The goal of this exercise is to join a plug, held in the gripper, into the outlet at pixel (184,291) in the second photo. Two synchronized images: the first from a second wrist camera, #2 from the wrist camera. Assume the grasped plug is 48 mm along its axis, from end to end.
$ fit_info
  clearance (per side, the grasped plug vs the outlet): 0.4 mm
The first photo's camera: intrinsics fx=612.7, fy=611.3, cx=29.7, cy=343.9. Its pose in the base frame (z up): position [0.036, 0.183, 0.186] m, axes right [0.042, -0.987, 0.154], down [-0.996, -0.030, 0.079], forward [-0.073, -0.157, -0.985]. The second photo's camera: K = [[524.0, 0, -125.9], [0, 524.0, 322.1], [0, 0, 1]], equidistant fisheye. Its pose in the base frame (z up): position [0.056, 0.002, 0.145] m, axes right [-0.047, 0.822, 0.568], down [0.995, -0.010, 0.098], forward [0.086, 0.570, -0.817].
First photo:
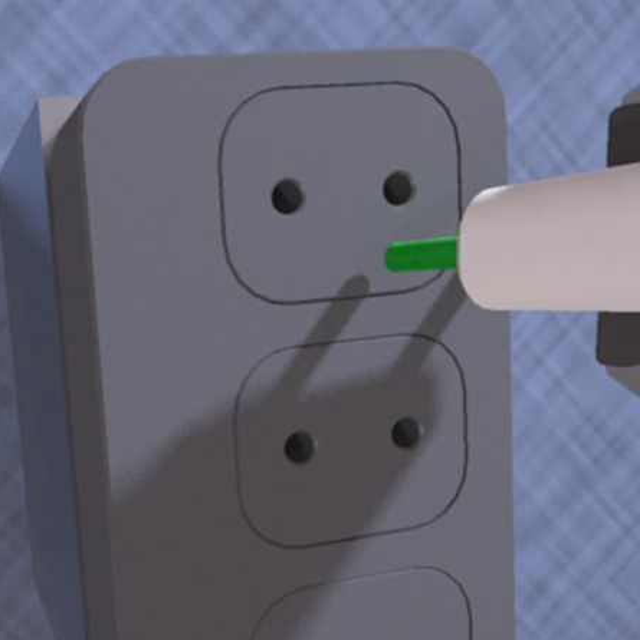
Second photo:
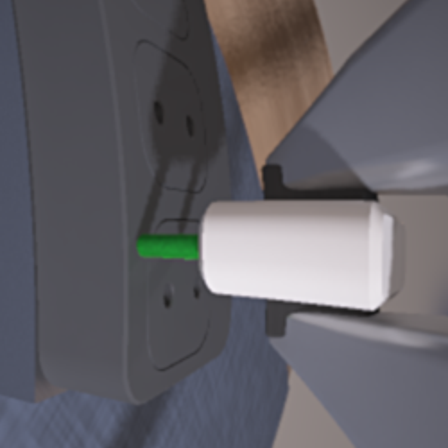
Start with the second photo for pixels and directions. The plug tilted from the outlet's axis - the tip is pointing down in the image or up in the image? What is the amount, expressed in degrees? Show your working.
Tip at x=166, y=245
30 mm back along its center line: x=301, y=250
If it were straight, that would be at x=306, y=250
The difference has a component of 1.4 px down in the image
At about 5.74 px/mm, that's 1.4 / 5.74 = 0.2 mm
Its tail end leans asin(0.2 / 30) = 0° that way
Final answer: 0°
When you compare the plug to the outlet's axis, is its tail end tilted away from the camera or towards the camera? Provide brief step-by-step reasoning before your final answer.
Tip at x=166, y=245
30 mm back along its center line: x=301, y=250
If it were straight, that would be at x=306, y=250
The difference has a component of 3.4 px towards the camera
At about 0.82 px/mm, that's 3.4 / 0.82 = 4.1 mm
Its tail end leans asin(4.1 / 30) = 8° that way, so its tip points away from the camera
Final answer: Towards
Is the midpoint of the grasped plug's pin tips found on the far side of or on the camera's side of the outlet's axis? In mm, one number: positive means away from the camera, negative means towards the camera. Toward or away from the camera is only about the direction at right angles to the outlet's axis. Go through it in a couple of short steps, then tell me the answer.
The second photo: tip at x=166, y=245, outlet at x=184, y=291
The first photo: tip at x=439, y=255, outlet at x=344, y=193
Let g be the gap along the axis, d the offset away from the second photo's camera, and s the offset downward in the second photo
s ≈ -9.7 mm
In the second photo it looks -4.3 mm out along the axis: 0.93 g + 0.37 d + 0.01 s = -4.3
In the first photo it looks 11.4 mm out along the axis: 0.59 g - 0.78 d + 0.19 s = 11.4
Solving: g = 1.7 mm, d = -15.7 mm
Final answer: -15.7
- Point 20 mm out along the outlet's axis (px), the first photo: x=451, y=166
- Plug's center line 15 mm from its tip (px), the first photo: x=542, y=247
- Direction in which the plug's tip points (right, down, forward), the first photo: [-0.29, -0.07, 0.96]
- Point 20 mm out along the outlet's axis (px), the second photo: x=264, y=297
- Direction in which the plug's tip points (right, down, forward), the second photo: [-0.45, -0.11, 0.89]
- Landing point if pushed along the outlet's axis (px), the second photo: x=159, y=245
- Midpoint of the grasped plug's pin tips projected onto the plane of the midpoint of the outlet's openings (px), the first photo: x=431, y=256
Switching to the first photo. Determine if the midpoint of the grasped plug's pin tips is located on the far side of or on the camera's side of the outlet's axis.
Far side
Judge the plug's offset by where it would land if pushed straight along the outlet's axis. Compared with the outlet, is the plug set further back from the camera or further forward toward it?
Further back
